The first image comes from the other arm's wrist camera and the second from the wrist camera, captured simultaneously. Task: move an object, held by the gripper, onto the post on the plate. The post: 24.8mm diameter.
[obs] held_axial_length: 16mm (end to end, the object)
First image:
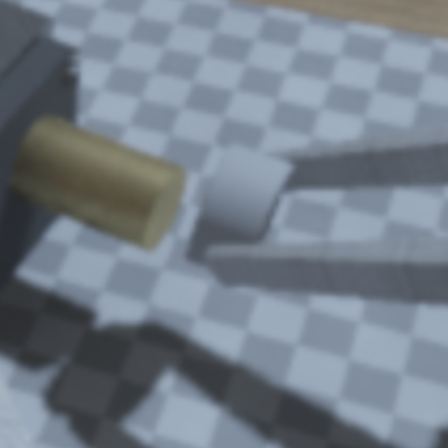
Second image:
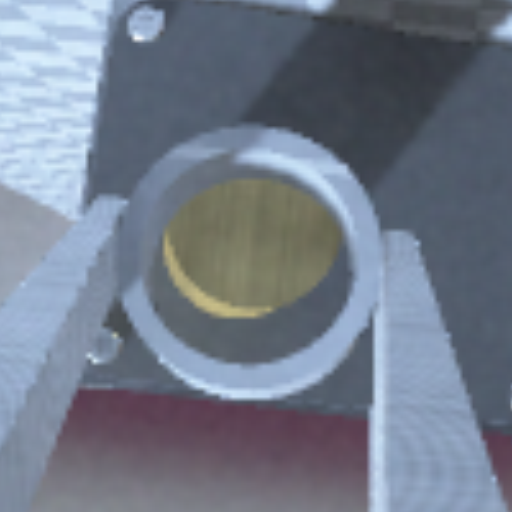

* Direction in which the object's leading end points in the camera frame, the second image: [-0.08, 0.17, 0.98]
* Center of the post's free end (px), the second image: (255, 219)
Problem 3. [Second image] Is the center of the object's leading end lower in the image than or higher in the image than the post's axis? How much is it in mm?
9 mm lower
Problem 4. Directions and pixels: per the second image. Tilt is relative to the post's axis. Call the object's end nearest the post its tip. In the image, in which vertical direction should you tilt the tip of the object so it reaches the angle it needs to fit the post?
Up
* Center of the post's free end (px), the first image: (166, 209)
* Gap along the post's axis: 11 mm
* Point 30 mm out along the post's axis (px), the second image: (272, 196)
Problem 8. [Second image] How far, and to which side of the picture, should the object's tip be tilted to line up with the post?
5° to the left
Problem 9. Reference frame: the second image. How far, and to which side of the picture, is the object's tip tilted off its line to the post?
5° to the right
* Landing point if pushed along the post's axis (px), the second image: (246, 281)
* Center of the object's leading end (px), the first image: (208, 202)
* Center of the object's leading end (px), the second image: (251, 276)
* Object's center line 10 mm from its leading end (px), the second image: (249, 264)
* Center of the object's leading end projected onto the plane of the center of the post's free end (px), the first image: (169, 186)
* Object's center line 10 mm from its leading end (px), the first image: (246, 216)
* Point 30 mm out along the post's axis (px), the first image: (272, 252)
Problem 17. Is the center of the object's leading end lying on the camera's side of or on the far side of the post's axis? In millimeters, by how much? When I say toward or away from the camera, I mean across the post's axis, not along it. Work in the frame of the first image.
6 mm to the camera's side
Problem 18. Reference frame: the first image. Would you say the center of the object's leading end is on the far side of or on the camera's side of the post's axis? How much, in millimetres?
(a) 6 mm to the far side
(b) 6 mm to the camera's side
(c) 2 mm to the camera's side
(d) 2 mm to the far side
b
